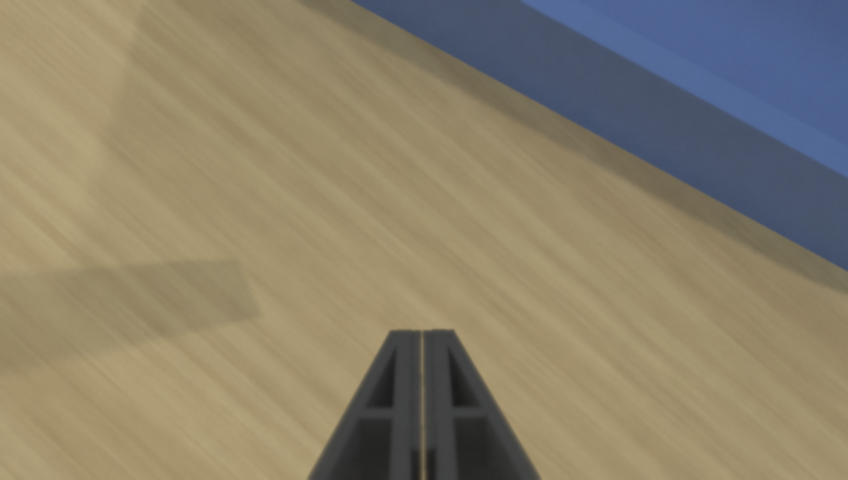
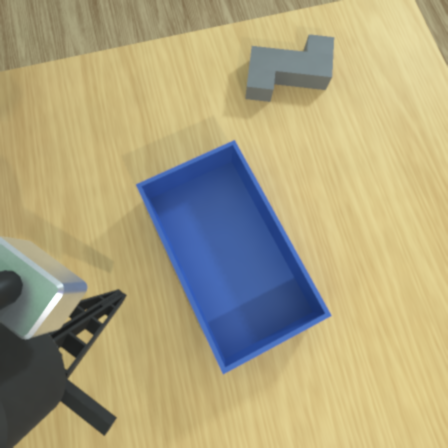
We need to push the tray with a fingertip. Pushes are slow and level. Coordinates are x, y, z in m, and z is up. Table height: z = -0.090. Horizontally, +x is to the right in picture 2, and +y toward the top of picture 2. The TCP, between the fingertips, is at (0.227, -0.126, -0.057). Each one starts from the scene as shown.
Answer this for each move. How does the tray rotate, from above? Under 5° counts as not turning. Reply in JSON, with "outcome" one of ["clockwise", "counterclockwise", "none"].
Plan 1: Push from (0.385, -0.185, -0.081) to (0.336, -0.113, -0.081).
{"outcome": "none"}
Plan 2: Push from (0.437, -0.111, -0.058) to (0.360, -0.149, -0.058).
{"outcome": "clockwise"}
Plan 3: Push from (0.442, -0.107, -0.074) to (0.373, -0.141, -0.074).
{"outcome": "clockwise"}
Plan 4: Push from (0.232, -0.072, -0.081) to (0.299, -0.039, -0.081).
{"outcome": "clockwise"}
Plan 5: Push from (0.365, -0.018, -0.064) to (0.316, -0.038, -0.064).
{"outcome": "counterclockwise"}
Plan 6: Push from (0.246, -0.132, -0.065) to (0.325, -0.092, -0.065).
{"outcome": "counterclockwise"}
